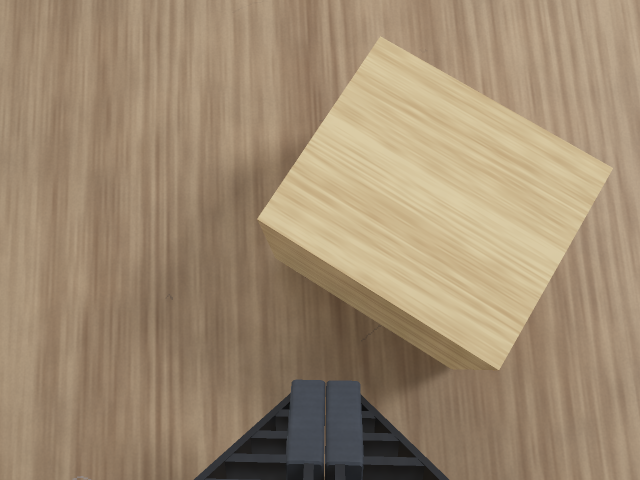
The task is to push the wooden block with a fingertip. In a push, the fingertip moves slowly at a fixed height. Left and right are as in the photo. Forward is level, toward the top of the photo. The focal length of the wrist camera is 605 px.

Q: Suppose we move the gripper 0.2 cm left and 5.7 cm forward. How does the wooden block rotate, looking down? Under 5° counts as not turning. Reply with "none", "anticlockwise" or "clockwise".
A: clockwise

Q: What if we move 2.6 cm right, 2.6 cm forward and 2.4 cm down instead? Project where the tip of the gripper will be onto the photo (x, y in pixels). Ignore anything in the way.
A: [414, 297]
